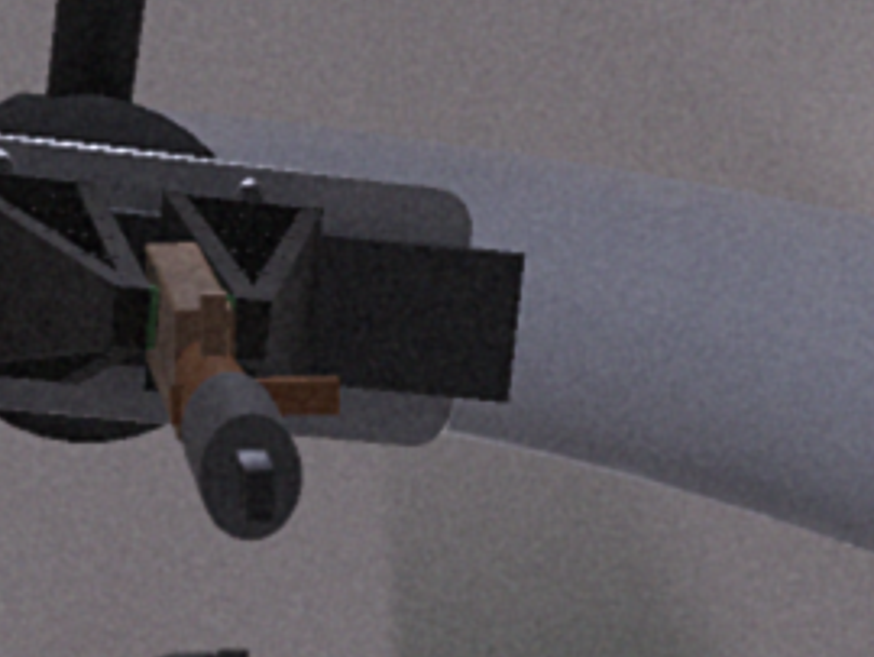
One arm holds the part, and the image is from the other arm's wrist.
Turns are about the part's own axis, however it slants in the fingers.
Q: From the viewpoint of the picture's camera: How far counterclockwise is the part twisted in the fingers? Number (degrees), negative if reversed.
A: +7.1
